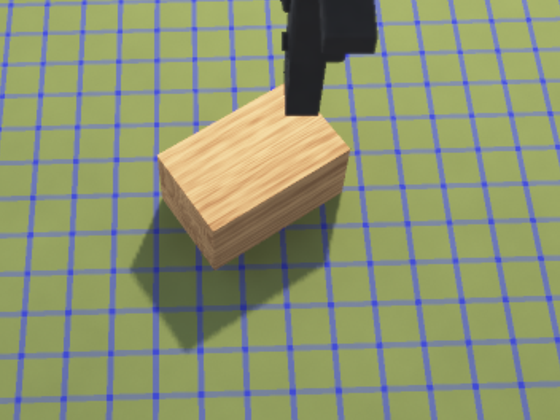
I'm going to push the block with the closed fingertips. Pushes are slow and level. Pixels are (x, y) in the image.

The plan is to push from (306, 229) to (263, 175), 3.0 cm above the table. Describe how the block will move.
It slides along with almost no turn.
